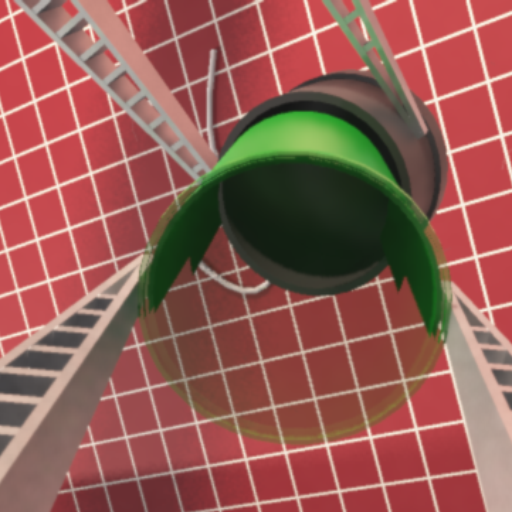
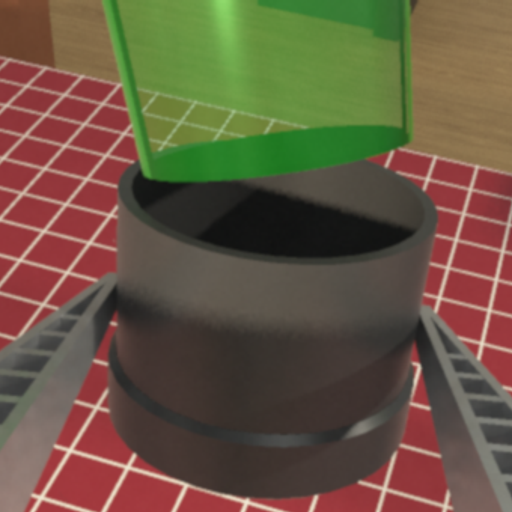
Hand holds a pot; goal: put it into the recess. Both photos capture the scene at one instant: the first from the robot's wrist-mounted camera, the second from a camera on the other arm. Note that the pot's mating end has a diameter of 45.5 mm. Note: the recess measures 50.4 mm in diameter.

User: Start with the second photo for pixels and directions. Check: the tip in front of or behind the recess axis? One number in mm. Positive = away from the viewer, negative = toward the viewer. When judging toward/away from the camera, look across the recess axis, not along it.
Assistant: -0.2
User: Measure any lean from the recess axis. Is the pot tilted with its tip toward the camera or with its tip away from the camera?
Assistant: It's tilted 11° with its tip toward the camera.
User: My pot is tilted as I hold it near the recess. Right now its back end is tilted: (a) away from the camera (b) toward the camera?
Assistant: a
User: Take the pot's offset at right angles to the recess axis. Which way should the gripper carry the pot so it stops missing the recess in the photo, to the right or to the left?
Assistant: It should carry it to the right.
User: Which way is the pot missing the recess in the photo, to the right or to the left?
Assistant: It's missing it to the left.
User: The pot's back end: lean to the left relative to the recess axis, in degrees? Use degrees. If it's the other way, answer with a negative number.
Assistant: 13
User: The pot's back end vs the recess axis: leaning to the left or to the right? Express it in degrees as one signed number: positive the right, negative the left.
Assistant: -13
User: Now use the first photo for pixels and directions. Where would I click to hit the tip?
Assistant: (303, 201)
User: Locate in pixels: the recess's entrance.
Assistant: (309, 197)
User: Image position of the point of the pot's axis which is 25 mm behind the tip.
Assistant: (301, 228)
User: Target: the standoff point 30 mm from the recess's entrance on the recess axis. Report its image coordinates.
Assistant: (269, 225)
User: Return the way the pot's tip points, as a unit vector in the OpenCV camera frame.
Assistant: [0.02, -0.40, 0.92]
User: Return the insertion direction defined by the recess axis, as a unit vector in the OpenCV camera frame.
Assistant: [0.32, -0.36, 0.88]
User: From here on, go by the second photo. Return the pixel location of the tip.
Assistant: (277, 153)
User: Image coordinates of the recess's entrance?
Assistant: (279, 193)
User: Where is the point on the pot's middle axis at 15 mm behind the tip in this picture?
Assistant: (265, 60)
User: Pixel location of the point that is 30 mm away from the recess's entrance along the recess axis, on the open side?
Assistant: (298, 12)
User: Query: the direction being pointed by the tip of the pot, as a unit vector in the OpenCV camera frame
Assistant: [0.13, 0.93, 0.34]
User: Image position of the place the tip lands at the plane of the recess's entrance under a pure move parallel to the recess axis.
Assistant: (273, 193)
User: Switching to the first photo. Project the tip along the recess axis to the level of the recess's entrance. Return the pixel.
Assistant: (312, 195)
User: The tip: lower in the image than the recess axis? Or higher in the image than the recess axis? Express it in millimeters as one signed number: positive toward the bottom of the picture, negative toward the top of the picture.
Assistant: -0.7
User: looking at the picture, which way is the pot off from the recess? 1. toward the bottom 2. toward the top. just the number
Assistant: 2
